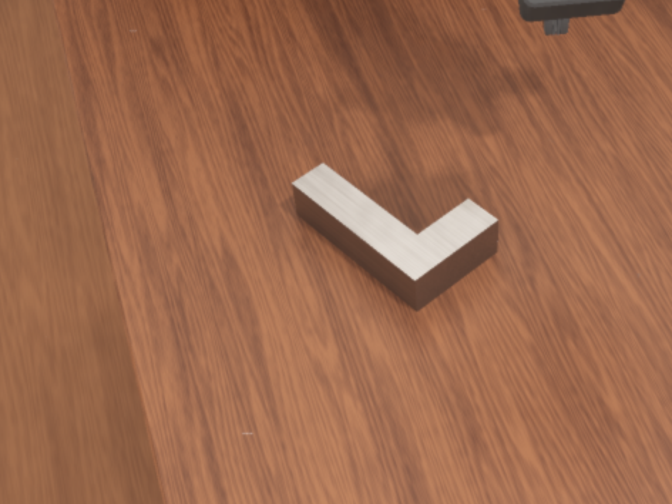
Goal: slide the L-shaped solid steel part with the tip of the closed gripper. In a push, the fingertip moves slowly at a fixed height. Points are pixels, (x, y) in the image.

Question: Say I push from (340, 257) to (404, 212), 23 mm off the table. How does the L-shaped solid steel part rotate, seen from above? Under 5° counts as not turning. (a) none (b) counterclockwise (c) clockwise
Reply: c
